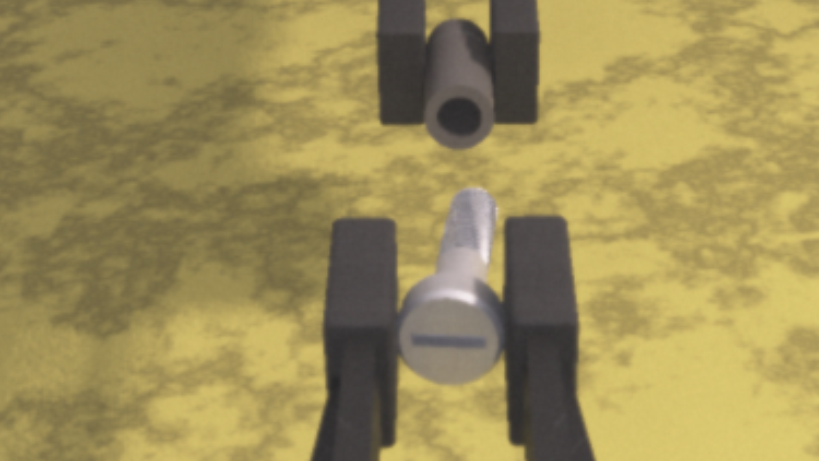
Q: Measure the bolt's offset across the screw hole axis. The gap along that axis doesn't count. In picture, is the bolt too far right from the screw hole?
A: Yes
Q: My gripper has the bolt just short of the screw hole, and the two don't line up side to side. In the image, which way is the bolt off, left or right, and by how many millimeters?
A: Right, 1 mm
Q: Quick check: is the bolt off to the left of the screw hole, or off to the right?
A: It's off to the right.
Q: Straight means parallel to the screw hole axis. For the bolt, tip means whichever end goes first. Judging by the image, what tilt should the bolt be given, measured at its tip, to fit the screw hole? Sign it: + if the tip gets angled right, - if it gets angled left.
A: -5.5°
